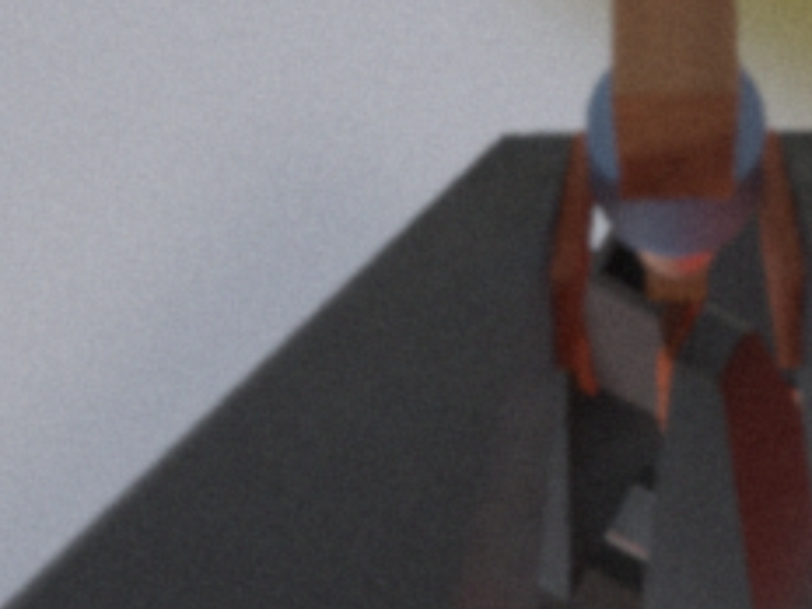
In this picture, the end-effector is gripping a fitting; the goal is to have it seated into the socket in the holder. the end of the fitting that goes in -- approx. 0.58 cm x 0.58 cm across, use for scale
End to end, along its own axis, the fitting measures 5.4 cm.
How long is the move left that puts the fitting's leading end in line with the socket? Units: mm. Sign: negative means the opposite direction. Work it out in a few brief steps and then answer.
Tip at x=677, y=273, socket at x=641, y=259
Gap along the axis ≈ 0.2 mm
Pushed straight in, it lands at x=677, y=273
Its miss has a component of 35.5 px right
Scale that way ≈ 9.74 px/mm
Offset = 35.5 / 9.74 = 3.6 mm
Answer: 3.6
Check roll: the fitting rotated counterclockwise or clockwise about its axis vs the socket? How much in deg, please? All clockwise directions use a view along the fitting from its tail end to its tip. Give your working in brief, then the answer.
Across its tip, its midline runs from x=649, y=273 to x=706, y=273
Matched to the socket, that would run from x=652, y=260 to x=702, y=286
So it's rolled about 29° counterclockwise
Answer: Counterclockwise, 29°
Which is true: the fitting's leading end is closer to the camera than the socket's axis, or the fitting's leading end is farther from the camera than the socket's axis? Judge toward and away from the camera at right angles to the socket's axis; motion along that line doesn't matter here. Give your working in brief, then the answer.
Tip at x=677, y=273, socket at x=641, y=259
Gap along the axis ≈ 0.2 mm
Pushed straight in, it lands at x=677, y=273
Its miss has a component of 15.5 px closer to the camera
Scale that way ≈ 9.22 px/mm
Offset = 15.5 / 9.22 = 1.7 mm
Answer: Closer
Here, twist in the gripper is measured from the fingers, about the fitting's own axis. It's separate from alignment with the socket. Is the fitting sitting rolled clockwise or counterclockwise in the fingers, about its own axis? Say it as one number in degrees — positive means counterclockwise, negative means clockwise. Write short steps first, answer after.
Across its tip, its midline runs from x=649, y=273 to x=706, y=273
Square in the fingers, that would run from x=649, y=273 to x=706, y=273
So it's rolled about 0°
Answer: 0
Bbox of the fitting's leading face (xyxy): [649, 246, 706, 301]
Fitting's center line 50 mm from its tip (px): x=674, y=29
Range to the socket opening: 15.7 cm
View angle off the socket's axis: 21°
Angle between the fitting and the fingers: 48°
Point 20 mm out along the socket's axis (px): x=636, y=179
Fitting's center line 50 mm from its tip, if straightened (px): x=674, y=29
